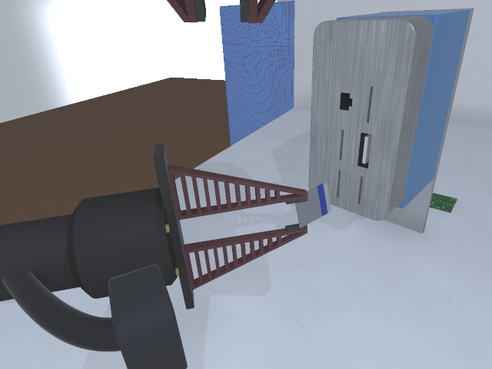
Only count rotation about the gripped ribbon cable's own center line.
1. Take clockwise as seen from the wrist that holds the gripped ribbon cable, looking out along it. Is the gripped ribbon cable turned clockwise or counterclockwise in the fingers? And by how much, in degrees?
Counterclockwise, 14°

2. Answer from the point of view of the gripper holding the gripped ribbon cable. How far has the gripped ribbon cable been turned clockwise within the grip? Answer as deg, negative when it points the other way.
-14

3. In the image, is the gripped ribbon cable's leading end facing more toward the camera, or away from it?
Away
